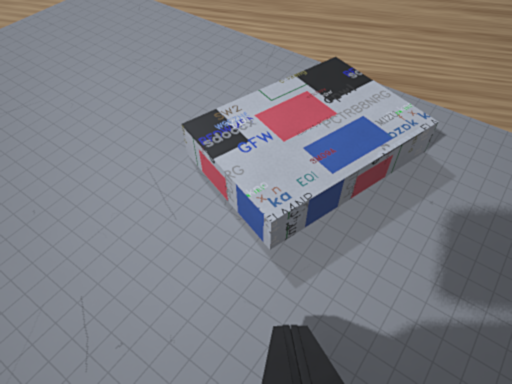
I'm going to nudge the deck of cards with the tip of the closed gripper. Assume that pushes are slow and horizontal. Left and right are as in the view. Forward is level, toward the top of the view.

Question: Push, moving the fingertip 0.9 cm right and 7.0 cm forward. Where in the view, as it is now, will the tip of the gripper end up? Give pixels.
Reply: [301, 166]

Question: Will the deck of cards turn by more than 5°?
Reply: Yes

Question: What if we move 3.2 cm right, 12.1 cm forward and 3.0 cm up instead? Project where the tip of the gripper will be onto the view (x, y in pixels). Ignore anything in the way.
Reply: [351, 36]

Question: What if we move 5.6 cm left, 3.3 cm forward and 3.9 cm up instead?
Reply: [93, 165]
